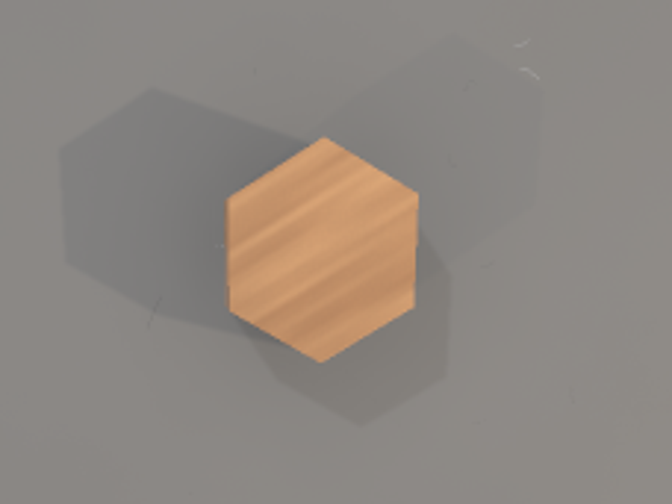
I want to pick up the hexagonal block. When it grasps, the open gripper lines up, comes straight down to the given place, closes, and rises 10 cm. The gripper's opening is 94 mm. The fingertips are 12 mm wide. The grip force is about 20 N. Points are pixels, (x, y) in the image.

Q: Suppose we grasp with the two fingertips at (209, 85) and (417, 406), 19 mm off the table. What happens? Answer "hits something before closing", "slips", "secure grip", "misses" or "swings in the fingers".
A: secure grip
